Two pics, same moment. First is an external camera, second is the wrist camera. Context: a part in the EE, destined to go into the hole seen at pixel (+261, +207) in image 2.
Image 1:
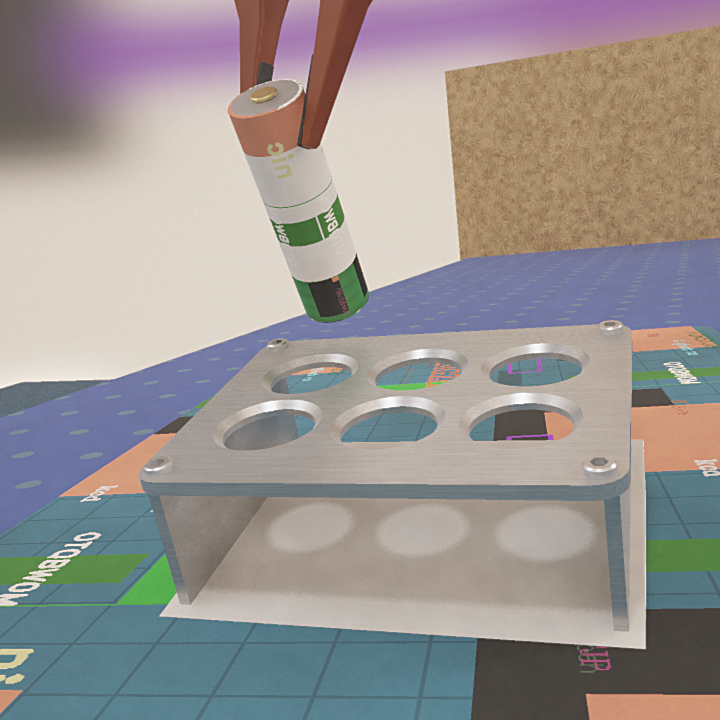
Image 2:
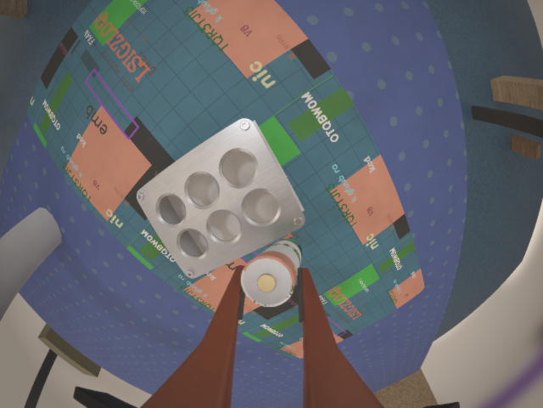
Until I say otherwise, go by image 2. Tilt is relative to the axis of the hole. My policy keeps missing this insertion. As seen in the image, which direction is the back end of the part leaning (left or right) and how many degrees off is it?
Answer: Left, 10 degrees

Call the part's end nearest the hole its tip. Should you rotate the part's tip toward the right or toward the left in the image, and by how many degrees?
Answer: Toward the left, 10°

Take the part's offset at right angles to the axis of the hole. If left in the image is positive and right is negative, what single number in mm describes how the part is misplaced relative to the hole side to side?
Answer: -20 mm

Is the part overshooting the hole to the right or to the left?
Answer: right

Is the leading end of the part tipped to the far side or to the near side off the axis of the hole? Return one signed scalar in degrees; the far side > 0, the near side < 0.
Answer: 17

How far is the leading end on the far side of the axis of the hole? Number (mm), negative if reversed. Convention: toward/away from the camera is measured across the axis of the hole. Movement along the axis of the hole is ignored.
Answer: 30

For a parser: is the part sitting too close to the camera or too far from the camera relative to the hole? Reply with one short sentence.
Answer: It is too far from the camera.
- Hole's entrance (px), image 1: x=309, y=372
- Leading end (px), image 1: x=337, y=302
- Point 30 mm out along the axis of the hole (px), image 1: x=289, y=271
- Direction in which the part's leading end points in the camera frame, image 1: [0.26, 0.73, 0.63]
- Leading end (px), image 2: x=287, y=252
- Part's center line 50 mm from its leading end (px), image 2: x=275, y=270
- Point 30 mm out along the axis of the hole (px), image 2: x=257, y=221
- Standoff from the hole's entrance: 9 mm
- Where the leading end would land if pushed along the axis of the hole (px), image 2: x=286, y=247
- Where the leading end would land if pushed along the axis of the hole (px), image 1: x=342, y=328

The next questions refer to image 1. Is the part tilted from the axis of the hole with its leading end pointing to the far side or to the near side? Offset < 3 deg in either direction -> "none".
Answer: Far side

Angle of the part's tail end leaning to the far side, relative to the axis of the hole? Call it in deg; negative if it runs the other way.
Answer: -18
